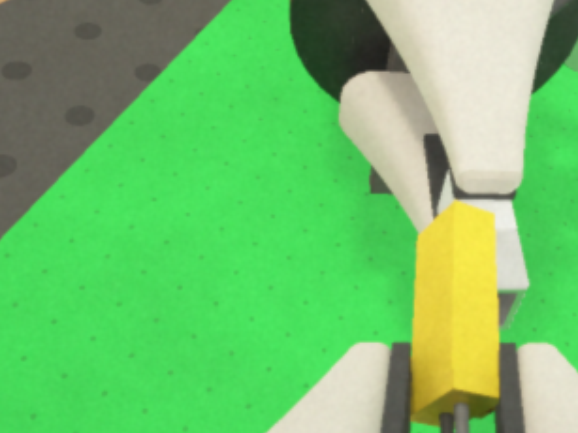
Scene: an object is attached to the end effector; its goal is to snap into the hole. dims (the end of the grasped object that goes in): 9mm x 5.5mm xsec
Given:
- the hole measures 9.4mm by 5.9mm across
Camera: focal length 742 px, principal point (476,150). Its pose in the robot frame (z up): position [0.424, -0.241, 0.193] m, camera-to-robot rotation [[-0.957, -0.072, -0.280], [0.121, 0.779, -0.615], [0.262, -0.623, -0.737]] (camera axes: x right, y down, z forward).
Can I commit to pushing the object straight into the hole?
No. Swing the object's rear end 8° right and 3° toward the camera, pivoting on its tip. Roll it 19° counterclockwise, as seen from its rear end. Shift the object 0.0027 m right and 0.0240 m away from the camera. Then guide it straight in.
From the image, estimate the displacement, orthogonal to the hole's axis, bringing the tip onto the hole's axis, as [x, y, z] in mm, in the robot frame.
[-10.6, 1.5, -21.6]
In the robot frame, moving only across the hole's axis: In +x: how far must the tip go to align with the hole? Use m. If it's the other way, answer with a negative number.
-0.0106
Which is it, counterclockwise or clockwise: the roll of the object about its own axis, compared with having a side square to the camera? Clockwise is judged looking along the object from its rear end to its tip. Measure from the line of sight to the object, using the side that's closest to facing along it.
Clockwise
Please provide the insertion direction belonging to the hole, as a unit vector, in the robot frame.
[0.00, -1.00, -0.07]
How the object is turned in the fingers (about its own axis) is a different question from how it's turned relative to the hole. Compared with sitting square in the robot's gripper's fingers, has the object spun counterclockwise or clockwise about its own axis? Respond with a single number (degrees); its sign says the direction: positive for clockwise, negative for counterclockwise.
+29
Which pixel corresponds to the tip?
(455,223)
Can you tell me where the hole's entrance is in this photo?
(490,310)
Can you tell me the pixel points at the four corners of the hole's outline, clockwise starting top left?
(477,293), (518,292), (502,326), (464,327)
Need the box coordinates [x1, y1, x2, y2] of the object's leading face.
[417, 197, 495, 245]
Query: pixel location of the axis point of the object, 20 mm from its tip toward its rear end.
(453,386)
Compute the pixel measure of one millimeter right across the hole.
6.9
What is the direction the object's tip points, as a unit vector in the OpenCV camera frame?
[-0.01, -0.78, 0.62]
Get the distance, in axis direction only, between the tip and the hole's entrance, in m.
0.0011 m
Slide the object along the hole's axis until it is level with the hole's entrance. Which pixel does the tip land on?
(454,215)
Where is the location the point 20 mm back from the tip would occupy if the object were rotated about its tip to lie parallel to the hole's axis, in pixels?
(479,379)
